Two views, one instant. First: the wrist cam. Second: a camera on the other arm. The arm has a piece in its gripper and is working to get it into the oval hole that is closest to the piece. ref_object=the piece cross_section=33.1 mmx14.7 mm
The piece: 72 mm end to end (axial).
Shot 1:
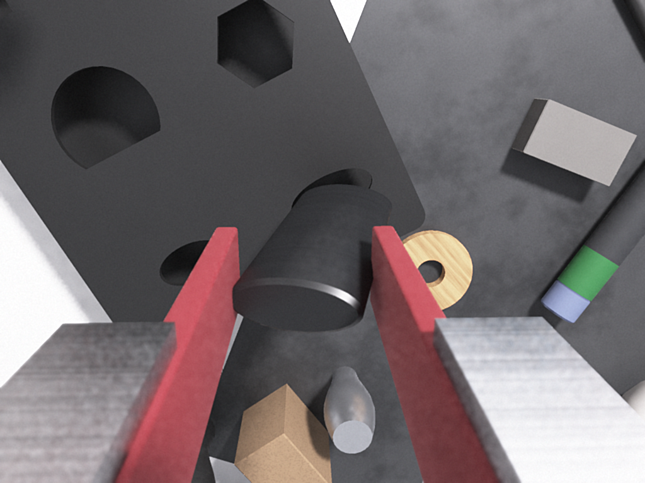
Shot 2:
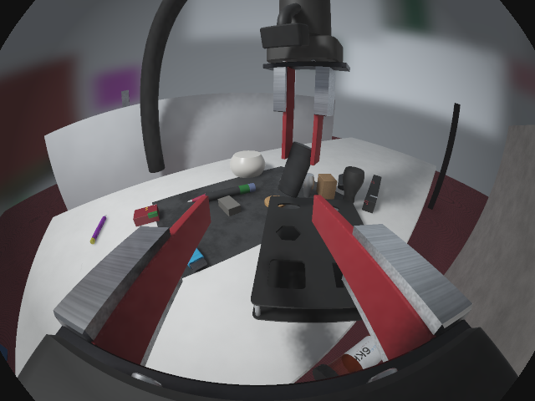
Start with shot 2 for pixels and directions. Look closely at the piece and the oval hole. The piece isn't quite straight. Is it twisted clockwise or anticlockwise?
clockwise
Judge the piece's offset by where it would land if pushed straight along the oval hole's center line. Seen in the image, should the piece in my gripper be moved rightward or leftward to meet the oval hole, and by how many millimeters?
Rightward, 4.4 mm
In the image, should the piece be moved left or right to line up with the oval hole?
Right
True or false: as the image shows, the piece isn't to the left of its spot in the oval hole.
False
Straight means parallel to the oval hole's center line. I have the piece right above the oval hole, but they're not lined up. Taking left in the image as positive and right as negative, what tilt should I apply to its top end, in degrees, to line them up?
16°
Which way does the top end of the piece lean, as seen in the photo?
Right
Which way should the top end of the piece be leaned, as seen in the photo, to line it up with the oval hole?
Left
